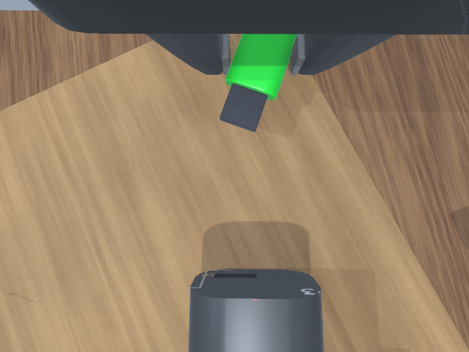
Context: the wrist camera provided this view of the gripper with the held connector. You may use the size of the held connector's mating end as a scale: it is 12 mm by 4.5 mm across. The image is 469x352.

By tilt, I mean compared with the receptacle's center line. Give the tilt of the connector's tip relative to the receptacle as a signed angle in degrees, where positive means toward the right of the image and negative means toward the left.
-19°
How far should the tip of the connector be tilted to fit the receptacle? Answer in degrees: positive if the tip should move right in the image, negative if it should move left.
+19°
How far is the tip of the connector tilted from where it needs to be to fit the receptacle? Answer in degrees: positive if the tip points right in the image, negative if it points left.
-19°
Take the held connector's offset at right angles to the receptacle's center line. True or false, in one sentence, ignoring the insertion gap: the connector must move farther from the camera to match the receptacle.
True, it must move farther from the camera.
